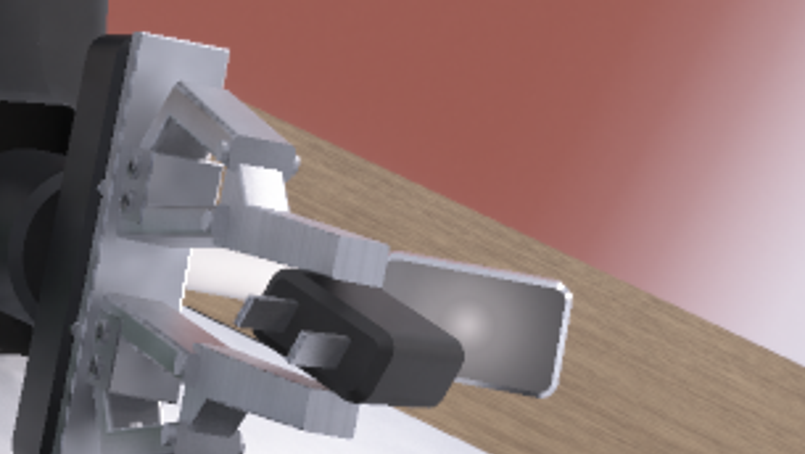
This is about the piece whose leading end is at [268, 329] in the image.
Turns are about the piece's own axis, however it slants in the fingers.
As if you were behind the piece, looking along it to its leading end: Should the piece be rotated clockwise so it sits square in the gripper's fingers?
yes
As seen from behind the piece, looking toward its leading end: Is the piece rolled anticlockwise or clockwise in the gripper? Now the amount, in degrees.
anticlockwise, 20°
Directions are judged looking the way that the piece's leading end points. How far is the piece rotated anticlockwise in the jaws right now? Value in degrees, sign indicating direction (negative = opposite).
20
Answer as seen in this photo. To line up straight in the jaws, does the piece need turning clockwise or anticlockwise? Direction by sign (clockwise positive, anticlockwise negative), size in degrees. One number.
-20
